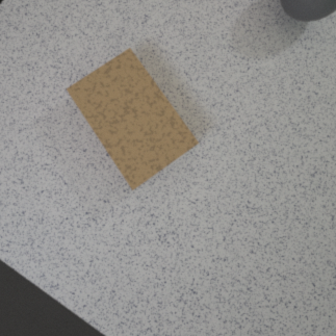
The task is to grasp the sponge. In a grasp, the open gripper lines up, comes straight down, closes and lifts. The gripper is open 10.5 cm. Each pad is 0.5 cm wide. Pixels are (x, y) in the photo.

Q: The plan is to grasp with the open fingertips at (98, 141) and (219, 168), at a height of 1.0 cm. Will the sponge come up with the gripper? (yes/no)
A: no
